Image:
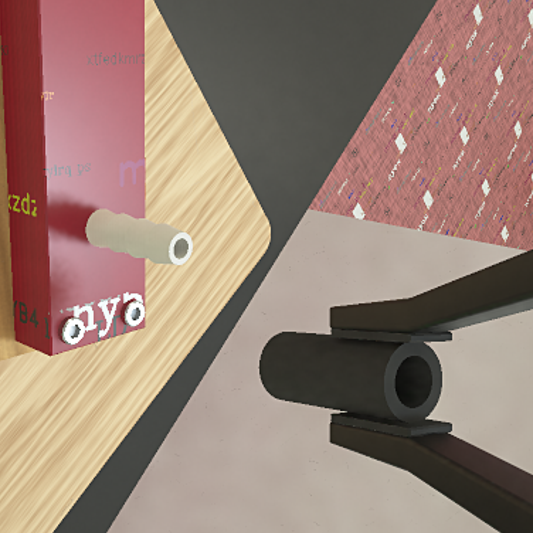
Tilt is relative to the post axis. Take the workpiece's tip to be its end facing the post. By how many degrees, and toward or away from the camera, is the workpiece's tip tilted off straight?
16.2 degrees, away from the camera.
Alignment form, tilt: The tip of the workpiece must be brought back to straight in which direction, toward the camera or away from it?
The tip must be brought back 16.2° toward the camera.
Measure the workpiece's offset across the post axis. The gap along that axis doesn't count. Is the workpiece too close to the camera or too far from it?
Too far
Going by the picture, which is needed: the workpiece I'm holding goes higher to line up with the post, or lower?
higher
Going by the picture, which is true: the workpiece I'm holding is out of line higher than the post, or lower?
lower
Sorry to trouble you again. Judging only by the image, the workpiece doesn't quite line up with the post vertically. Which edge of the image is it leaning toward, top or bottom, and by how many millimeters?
Bottom, 17.5 mm
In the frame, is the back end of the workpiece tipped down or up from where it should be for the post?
up
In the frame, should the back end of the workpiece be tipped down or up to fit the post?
down
